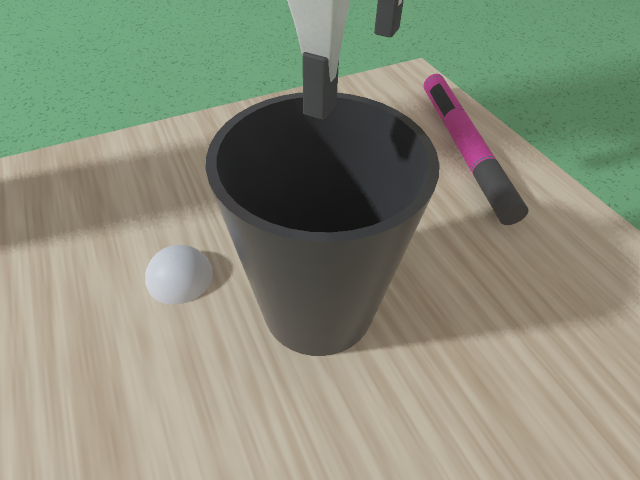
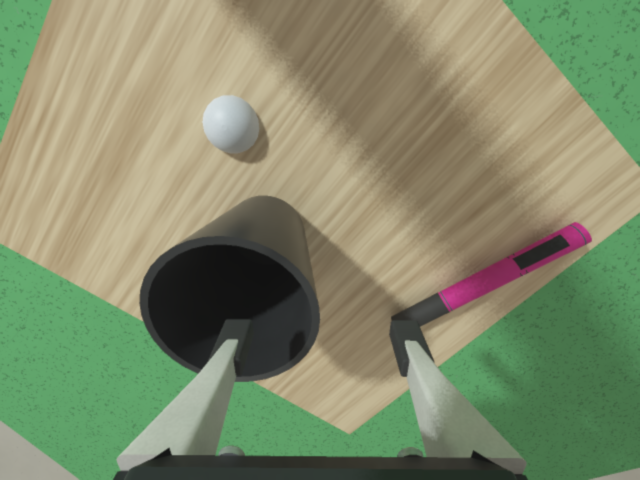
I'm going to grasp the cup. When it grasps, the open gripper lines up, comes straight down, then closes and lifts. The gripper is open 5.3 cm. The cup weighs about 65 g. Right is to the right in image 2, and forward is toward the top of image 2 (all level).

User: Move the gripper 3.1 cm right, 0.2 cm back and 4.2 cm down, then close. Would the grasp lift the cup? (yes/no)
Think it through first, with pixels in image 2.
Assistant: Open fingertips: [331, 275] and [434, 275]
Their height above the table: 6.2 cm
Way in: a finger hits the cup at [310, 305].
Answer: no
